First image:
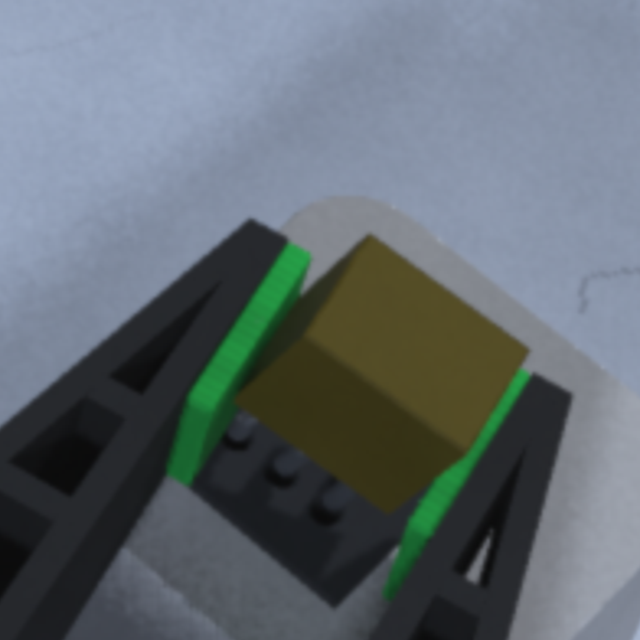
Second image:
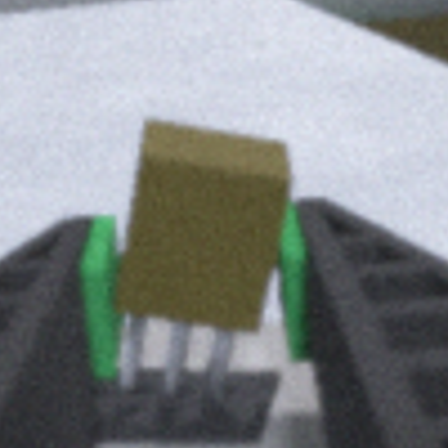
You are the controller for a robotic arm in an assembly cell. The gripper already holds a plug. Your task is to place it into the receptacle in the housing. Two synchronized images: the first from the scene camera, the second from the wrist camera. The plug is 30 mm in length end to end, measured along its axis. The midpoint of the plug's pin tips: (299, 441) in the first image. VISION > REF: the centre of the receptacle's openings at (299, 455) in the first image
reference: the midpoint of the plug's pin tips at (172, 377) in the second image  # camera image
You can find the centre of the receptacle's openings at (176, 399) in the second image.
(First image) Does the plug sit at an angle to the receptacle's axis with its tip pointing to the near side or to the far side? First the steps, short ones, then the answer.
Tip at (299, 441)
20 mm back along its center line: (378, 375)
If it were straight, that would be at (341, 318)
The difference has a component of 36.3 px to the near side
At about 10.01 px/mm, that's 36.3 / 10.01 = 3.6 mm
Its back end leans asin(3.6 / 20) = 10° that way, so its tip points to the far side
Answer: far side
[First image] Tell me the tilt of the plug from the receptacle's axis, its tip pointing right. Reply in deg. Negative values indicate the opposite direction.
-13
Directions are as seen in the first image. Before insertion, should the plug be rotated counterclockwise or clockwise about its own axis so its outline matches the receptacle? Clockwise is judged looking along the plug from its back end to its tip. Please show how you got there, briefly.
Across its tip, its midline runs from (245, 402) to (354, 481)
Matched to the receptacle, that would run from (253, 392) to (346, 491)
So it's rolled about 12° counterclockwise
Answer: clockwise
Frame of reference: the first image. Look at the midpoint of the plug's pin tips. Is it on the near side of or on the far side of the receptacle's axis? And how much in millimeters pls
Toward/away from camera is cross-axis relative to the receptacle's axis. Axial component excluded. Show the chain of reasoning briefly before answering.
The first image: tip at (299, 441), receptacle at (299, 455)
The second image: tip at (172, 377), receptacle at (176, 399)
Let g be the gap along the axis, d the offset away from the first image's camera, and s the offset to the right in the first image
s ≈ -0.3 mm
In the first image it looks 1.1 mm out along the axis: 0.54 g + 0.84 d = 1.1
In the second image it looks 2.7 mm out along the axis: 0.9 g + 0.43 d + 0.06 s = 2.7
Solving: g = 3.5 mm, d = -0.9 mm
Answer: near side, 0.9 mm
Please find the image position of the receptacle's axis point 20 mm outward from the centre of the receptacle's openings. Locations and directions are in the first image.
(340, 333)
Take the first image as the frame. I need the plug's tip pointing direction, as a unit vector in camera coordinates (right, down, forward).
[-0.23, 0.42, 0.88]
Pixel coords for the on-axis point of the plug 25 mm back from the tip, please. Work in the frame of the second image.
(209, 186)
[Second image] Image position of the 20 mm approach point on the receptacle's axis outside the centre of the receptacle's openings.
(160, 242)
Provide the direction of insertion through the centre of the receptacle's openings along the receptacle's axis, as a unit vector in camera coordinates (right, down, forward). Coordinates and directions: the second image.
[0.07, 0.96, 0.27]
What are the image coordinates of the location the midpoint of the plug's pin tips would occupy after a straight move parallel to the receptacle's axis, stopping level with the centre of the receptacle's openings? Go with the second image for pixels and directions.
(175, 402)
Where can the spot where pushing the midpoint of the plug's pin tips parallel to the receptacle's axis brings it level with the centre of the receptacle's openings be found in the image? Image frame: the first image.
(293, 461)
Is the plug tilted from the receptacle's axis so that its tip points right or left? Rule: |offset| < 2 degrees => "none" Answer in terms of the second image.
left
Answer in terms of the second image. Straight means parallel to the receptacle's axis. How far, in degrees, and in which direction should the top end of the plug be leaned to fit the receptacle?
14° to the left
